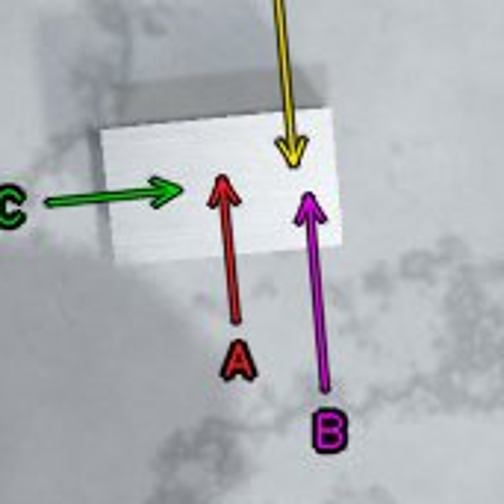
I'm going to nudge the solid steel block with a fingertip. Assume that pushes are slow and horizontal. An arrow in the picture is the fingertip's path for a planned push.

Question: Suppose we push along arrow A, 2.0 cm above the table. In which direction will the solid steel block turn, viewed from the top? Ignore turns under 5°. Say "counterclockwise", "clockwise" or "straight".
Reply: straight
